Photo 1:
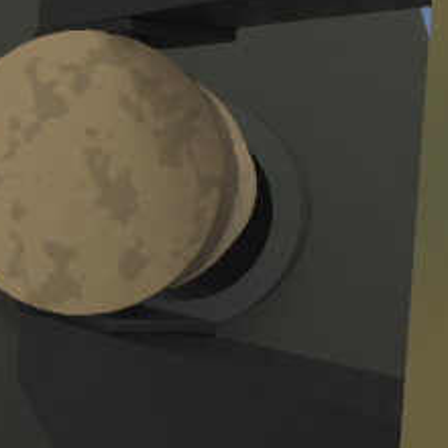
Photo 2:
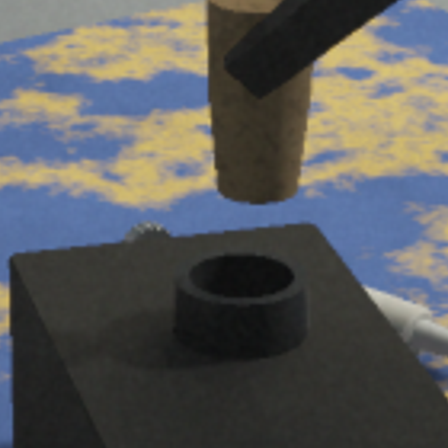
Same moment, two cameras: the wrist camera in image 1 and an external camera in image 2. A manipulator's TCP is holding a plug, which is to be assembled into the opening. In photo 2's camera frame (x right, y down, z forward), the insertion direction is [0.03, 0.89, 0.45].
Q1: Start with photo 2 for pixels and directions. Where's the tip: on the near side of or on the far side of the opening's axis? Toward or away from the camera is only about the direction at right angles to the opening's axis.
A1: far side

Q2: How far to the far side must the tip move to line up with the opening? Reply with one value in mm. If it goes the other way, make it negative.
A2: -2.7

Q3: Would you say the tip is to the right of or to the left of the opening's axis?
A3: right

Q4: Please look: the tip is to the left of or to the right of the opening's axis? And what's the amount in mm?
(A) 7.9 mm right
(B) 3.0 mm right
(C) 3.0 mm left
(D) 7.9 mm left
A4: B

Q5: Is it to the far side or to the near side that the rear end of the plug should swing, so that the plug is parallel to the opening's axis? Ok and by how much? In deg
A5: near side, 1 degree
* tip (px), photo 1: (174, 186)
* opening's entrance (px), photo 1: (177, 209)
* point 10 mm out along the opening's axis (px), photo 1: (162, 210)
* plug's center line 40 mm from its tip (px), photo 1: (84, 173)
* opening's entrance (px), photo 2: (241, 275)
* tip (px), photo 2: (257, 188)
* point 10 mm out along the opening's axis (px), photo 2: (242, 232)
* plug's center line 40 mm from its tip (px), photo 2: (261, 6)
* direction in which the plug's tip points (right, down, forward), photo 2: [0.03, 0.90, 0.43]
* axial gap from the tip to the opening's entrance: 19.0 mm
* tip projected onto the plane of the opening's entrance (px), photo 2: (255, 270)
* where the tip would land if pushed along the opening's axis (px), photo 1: (203, 187)
